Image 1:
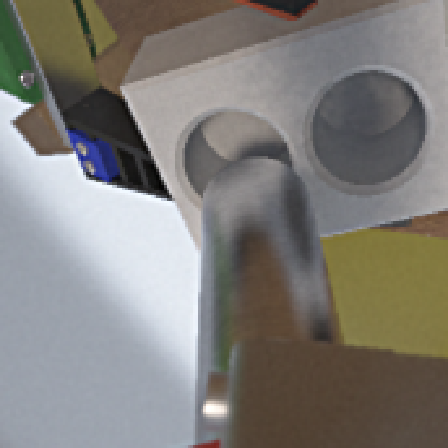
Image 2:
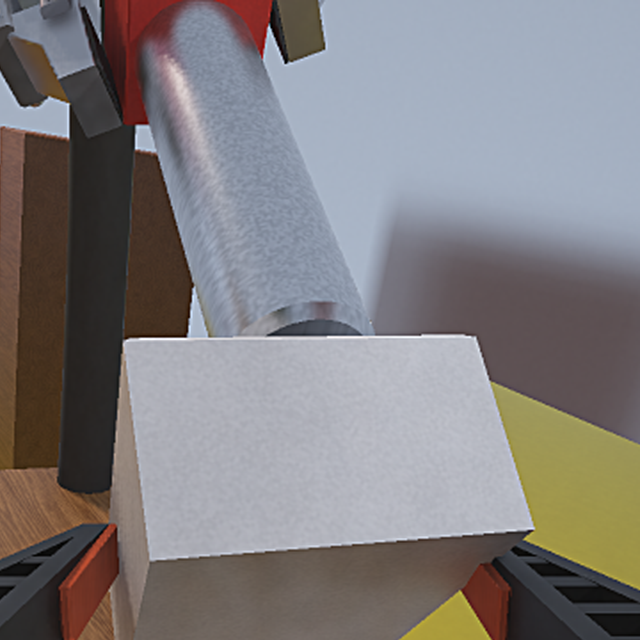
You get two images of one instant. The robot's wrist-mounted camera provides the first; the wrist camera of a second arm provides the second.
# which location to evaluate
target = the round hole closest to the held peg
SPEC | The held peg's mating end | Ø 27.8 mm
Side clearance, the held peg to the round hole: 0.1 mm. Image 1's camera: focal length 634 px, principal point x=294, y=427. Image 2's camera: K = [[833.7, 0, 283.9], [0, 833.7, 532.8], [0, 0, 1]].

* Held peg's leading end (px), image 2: x=301, y=370
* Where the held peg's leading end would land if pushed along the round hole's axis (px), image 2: x=311, y=417
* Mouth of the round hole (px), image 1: x=236, y=170
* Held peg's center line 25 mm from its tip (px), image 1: x=261, y=260
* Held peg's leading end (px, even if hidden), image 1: x=256, y=209
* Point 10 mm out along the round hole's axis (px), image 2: x=268, y=354

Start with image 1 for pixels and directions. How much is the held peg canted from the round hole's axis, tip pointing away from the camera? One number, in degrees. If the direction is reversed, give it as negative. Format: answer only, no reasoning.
7
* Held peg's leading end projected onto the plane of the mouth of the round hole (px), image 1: x=259, y=189

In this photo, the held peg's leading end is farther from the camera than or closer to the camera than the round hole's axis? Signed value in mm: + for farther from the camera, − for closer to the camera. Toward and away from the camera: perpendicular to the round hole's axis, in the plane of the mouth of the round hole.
4

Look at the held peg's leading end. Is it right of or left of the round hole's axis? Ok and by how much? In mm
7 mm right

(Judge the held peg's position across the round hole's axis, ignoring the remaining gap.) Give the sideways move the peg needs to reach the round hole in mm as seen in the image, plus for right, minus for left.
-7 mm
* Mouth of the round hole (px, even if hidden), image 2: x=278, y=406

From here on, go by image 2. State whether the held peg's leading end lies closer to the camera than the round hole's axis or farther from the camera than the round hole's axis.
Farther
